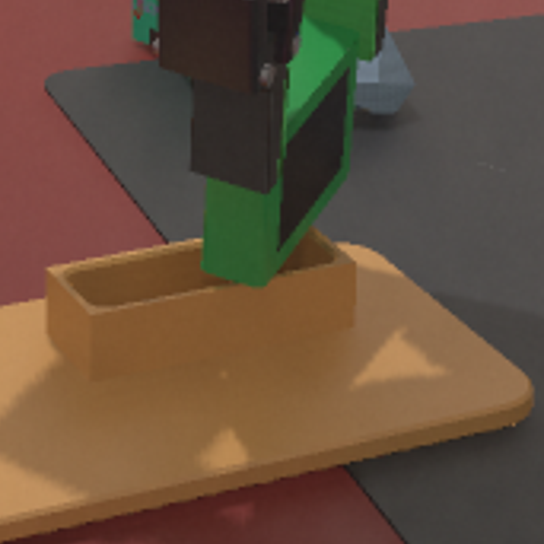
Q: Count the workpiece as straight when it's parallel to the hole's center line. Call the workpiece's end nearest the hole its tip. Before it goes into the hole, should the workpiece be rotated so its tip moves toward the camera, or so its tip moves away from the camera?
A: It should be rotated so its tip moves toward the camera.

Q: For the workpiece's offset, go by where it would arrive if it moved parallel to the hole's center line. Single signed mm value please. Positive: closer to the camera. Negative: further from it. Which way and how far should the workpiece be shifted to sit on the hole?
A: 18

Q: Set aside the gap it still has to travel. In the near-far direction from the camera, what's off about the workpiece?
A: It's too far from the camera.

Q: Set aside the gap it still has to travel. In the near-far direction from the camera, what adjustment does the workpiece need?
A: Move it nearer the camera.

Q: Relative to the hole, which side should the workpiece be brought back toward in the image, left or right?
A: Left

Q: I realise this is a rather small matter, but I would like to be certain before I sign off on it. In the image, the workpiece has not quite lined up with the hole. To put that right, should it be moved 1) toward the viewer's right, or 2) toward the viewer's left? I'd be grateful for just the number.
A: 2

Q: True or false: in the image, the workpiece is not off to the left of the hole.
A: True

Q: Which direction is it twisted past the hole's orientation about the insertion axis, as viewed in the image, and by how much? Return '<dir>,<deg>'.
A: counterclockwise,41

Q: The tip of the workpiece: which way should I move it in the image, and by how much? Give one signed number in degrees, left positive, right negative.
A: -3°
